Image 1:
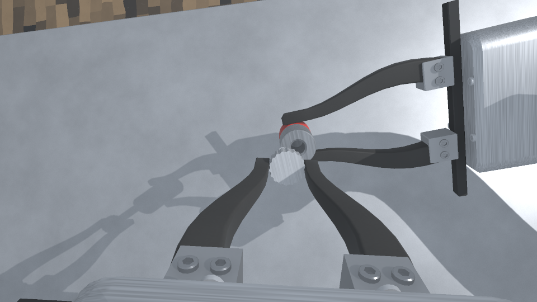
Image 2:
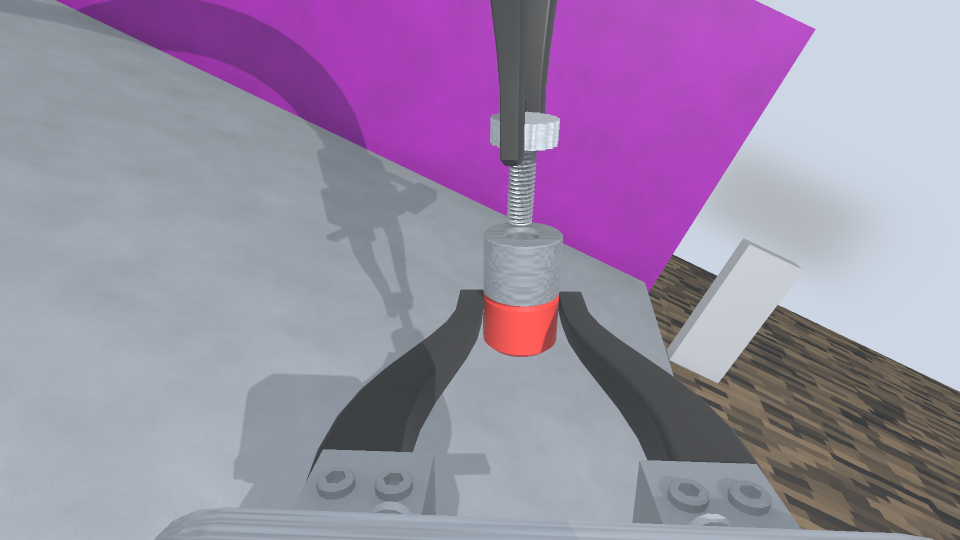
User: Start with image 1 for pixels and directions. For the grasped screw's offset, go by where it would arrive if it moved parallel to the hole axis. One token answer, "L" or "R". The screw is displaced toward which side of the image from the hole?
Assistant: L
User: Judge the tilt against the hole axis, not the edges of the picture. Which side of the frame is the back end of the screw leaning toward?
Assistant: Right
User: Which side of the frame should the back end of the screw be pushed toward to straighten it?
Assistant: Left
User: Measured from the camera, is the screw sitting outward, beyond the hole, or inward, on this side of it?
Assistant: Outward
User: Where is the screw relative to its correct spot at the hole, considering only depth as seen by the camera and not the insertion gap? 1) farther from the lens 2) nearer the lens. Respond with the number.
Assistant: 1
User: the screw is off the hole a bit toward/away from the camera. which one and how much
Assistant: away, 1 mm
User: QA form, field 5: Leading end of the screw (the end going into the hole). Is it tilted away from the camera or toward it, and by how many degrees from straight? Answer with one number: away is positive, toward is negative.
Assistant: 2°
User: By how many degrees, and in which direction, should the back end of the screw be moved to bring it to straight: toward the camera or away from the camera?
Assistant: 2°, away from the camera
